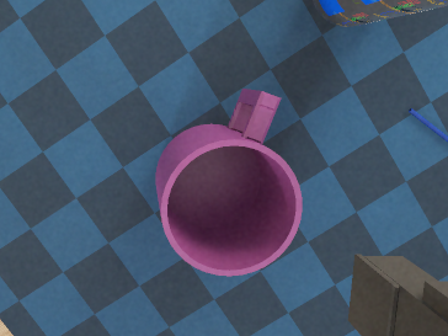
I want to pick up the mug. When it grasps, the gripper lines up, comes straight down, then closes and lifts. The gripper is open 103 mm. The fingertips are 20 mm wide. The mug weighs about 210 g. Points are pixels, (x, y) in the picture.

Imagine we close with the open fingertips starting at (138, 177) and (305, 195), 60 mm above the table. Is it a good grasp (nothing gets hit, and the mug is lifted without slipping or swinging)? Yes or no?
Yes
